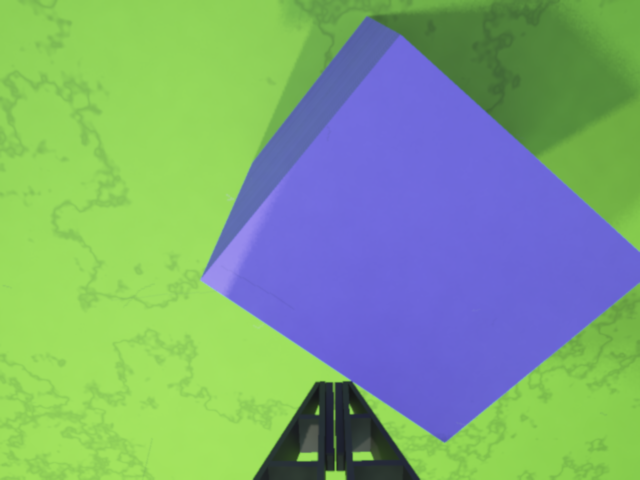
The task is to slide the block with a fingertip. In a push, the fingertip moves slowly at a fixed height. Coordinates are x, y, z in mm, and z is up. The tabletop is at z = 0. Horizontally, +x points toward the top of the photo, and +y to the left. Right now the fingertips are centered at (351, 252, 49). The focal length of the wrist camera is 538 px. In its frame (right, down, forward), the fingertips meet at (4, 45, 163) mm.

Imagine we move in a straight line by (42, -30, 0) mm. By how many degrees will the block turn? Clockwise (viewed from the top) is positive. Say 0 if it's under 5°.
-38

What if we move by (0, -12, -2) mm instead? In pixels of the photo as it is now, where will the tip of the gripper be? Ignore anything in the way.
(373, 384)

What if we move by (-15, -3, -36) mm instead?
(341, 358)

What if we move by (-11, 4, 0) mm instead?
(319, 416)

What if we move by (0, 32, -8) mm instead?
(232, 371)

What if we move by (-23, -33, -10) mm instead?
(430, 424)

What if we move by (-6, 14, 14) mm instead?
(283, 437)
